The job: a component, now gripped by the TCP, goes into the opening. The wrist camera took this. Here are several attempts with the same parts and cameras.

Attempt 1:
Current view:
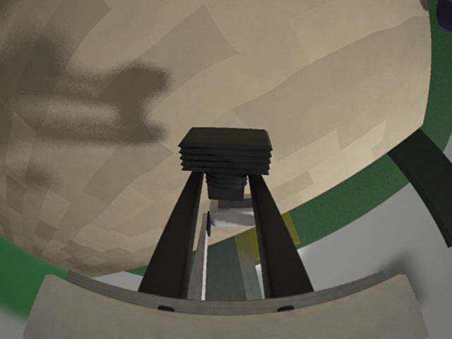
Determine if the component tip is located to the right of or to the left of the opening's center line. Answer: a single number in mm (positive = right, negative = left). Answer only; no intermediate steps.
-6.8

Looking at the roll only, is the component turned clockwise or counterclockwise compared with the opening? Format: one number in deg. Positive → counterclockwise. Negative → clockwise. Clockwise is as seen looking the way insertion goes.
-5

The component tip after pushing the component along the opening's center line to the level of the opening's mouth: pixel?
(226, 204)

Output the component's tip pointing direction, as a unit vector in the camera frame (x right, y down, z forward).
[0.00, 0.84, 0.55]

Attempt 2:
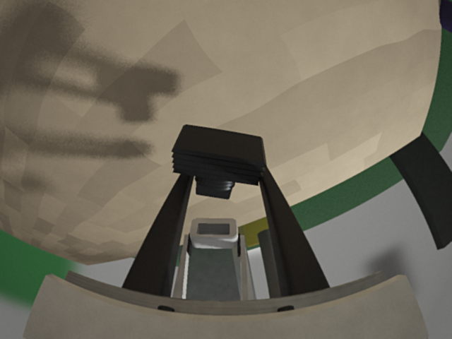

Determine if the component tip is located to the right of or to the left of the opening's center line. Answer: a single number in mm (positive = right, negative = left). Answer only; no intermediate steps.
1.6

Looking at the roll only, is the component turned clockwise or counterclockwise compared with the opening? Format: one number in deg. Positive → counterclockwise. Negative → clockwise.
-3

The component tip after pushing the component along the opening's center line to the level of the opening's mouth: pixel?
(214, 219)

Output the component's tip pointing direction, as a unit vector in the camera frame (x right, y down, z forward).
[-0.16, 0.70, 0.70]

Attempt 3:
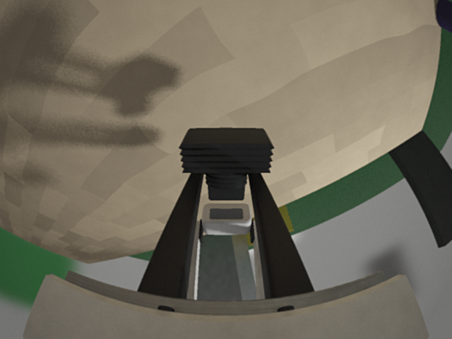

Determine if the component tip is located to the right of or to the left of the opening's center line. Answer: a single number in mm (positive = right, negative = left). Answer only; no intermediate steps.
0.0

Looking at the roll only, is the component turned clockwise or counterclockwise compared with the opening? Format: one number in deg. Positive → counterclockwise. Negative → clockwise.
0

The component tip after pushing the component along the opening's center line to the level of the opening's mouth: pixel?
(226, 213)

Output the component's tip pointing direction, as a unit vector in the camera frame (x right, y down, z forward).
[0.00, 0.84, 0.55]

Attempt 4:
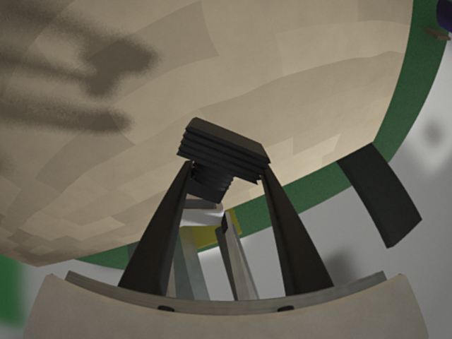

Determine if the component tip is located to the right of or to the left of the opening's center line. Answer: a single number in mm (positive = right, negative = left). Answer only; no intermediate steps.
2.0

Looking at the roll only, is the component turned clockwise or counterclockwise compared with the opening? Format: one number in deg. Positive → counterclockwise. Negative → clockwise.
-13

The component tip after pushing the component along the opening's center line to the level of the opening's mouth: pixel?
(201, 210)

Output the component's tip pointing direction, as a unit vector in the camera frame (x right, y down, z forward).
[-0.40, 0.81, 0.43]
